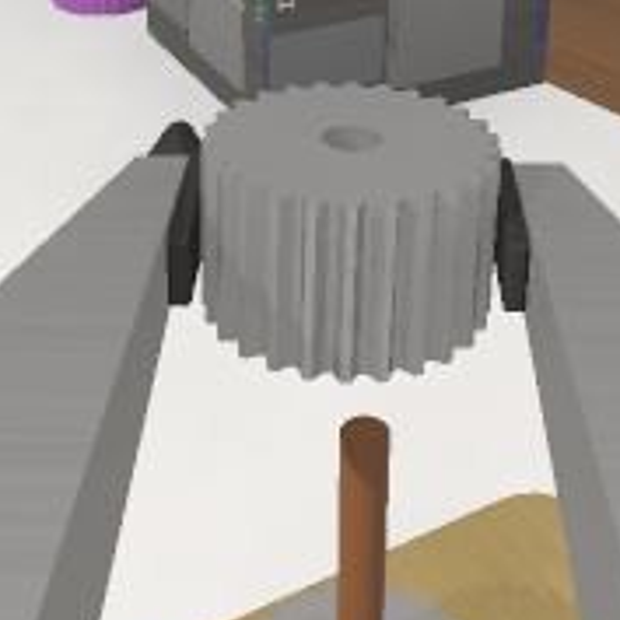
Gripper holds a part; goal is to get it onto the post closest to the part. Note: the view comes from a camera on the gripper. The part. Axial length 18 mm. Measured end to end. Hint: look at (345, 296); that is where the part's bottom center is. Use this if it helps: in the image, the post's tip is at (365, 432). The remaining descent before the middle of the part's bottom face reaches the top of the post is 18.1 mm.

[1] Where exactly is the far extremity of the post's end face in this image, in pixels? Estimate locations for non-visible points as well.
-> (365, 415)
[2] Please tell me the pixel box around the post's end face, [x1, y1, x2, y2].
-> [339, 415, 390, 450]
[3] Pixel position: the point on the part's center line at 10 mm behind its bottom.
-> (349, 209)
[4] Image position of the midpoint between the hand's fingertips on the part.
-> (349, 184)
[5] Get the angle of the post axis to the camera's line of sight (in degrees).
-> 50
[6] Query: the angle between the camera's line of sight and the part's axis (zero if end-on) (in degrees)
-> 58
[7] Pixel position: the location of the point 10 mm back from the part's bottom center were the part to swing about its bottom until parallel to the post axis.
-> (347, 211)
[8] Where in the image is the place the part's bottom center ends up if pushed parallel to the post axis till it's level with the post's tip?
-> (343, 438)
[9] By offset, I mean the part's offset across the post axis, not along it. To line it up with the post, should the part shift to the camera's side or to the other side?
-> the other side
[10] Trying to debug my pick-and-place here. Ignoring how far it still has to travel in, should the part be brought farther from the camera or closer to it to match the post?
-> Farther
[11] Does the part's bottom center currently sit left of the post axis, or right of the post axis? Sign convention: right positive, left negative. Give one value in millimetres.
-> -2.4
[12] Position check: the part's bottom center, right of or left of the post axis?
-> left
